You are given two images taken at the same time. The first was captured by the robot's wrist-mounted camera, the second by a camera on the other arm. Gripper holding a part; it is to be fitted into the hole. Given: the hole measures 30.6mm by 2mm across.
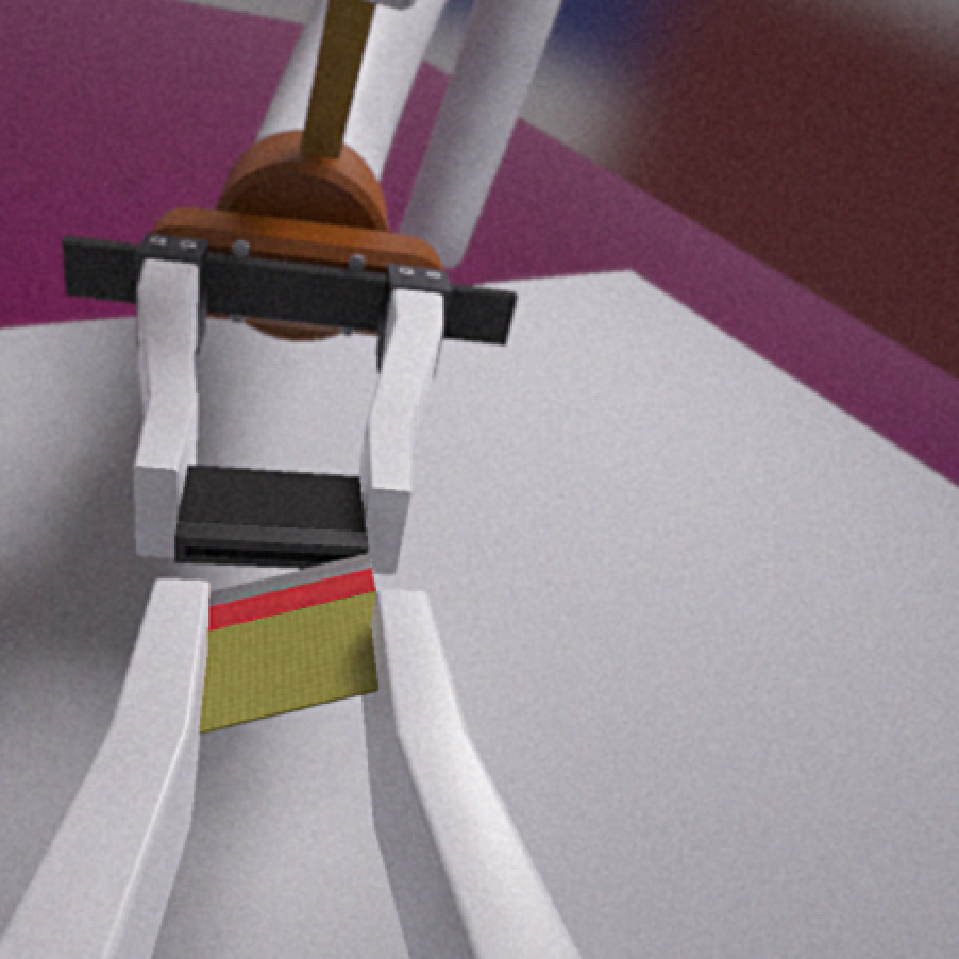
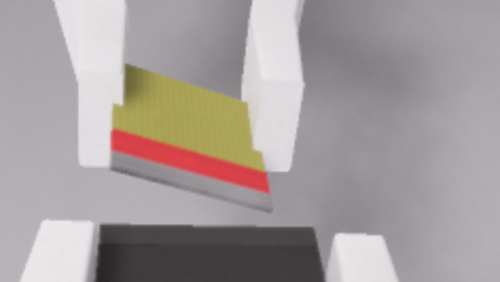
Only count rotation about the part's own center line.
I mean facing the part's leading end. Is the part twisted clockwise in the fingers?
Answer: yes

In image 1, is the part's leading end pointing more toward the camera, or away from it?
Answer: away
